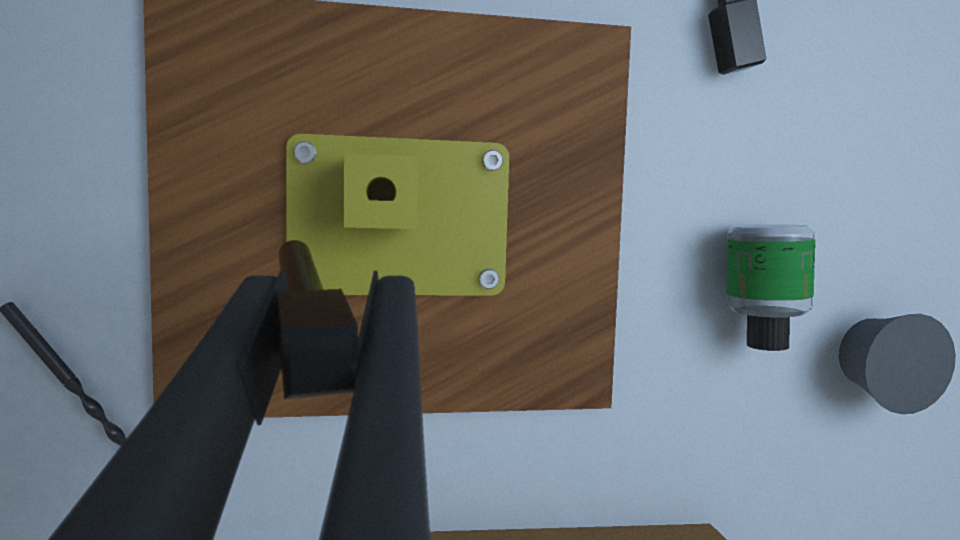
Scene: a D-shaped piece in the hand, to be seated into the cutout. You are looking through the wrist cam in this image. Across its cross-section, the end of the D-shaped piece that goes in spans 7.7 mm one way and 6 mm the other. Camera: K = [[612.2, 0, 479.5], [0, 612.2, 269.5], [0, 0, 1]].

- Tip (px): (294, 255)
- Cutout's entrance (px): (381, 191)
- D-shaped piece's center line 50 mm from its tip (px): (311, 322)
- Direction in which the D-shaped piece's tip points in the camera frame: [-0.33, -0.26, 0.91]
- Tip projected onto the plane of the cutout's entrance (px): (301, 250)
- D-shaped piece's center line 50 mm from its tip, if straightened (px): (254, 279)

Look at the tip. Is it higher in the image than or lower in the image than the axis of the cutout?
Lower

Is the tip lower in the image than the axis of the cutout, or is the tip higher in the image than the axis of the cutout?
Lower

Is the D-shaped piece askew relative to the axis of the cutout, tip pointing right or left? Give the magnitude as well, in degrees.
Left, 10 degrees

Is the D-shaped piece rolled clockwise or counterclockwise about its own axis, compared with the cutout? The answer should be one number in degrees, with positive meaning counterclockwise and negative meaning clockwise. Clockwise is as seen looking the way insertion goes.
1

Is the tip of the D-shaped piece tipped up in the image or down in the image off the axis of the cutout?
Up

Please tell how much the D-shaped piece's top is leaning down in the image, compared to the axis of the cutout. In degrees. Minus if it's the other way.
9
